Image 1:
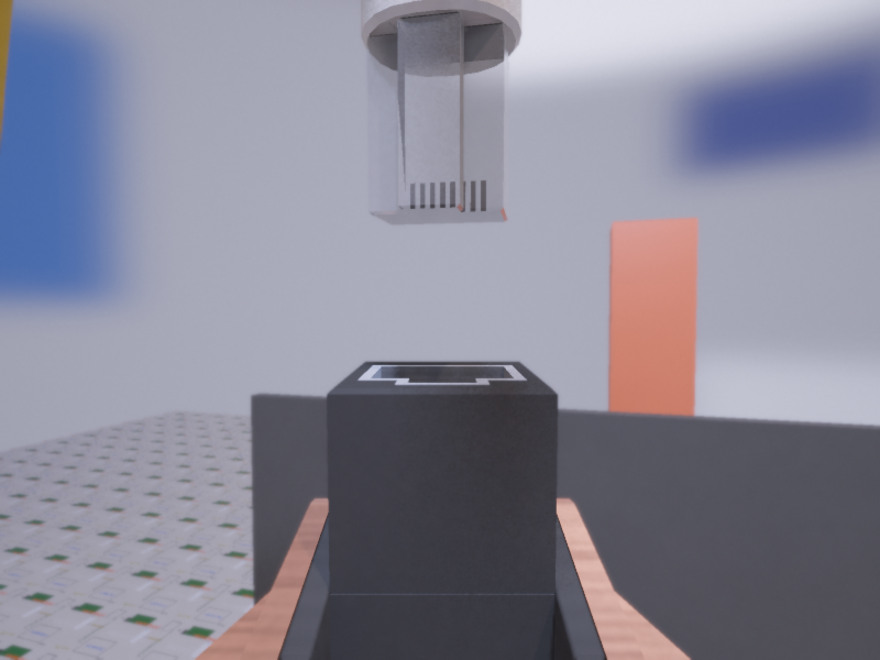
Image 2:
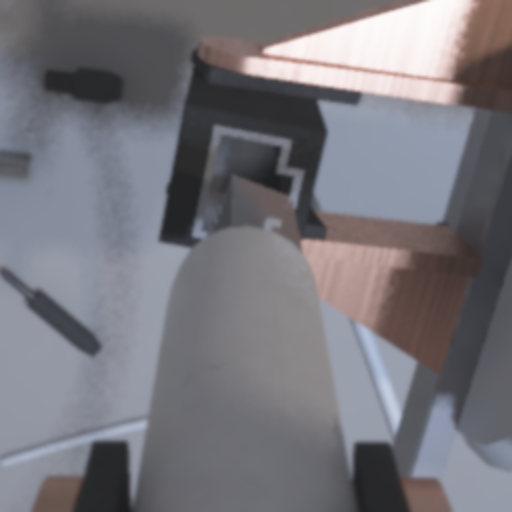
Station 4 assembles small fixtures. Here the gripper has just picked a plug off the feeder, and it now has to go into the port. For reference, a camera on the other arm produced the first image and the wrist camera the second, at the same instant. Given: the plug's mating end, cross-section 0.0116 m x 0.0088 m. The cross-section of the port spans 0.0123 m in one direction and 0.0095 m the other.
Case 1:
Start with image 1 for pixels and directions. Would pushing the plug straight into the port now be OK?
Not yet. Roll the plug 11° anticlockwise, as seen from its rear end. Then guide it straight in.
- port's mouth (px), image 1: [442, 372]
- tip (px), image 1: [441, 218]
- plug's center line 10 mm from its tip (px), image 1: [441, 105]
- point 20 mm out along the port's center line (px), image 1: [442, 152]
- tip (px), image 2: [241, 234]
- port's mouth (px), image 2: [241, 189]
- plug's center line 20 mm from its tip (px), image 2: [241, 324]
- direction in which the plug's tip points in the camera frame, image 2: [0.03, -0.30, 0.95]
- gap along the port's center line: 14.1 mm
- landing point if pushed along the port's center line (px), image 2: [241, 189]
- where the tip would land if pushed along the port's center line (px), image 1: [441, 372]
